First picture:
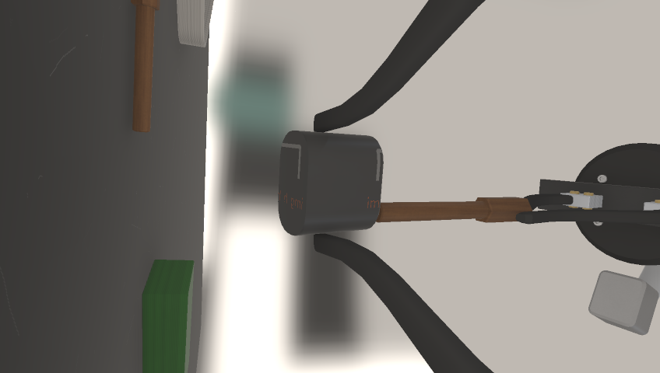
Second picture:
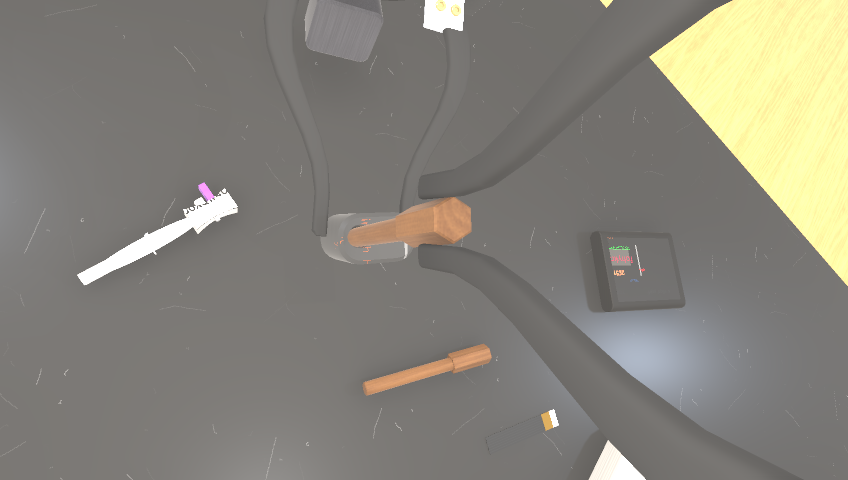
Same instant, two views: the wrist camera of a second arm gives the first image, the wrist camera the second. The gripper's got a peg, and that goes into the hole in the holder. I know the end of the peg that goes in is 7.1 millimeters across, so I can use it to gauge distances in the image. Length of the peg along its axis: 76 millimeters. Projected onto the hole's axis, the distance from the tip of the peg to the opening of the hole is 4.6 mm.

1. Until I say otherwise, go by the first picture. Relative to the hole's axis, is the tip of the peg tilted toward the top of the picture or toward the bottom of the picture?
up
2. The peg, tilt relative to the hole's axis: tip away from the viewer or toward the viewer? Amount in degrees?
5 degrees away
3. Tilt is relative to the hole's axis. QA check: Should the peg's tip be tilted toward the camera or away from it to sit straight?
The tip should be tilted 5° toward the camera.
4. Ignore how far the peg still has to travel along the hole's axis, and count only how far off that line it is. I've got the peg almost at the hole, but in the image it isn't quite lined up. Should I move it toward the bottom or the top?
top
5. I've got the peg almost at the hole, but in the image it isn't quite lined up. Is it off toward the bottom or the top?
bottom
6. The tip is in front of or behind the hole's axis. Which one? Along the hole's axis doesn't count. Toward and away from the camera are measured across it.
behind
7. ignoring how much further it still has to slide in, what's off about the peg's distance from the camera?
it's too far
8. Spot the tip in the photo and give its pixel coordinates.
(376,212)
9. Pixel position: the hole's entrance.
(366,205)
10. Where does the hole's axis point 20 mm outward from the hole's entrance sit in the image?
(409,202)
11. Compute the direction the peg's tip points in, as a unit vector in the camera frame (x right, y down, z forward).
[-0.90, -0.01, -0.44]
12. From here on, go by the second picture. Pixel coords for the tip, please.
(356,237)
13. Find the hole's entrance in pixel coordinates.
(359,236)
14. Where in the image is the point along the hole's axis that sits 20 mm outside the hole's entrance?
(378,238)
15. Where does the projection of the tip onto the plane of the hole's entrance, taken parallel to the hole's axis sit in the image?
(352,237)
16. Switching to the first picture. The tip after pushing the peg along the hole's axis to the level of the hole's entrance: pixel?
(366,213)
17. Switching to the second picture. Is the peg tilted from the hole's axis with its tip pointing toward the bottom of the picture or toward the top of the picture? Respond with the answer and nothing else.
down
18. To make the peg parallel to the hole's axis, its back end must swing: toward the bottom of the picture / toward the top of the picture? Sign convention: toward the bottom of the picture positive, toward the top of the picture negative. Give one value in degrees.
+5
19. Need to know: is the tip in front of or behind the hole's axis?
in front
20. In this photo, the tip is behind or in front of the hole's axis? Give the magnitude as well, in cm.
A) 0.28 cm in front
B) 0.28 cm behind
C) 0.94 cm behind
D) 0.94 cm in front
A
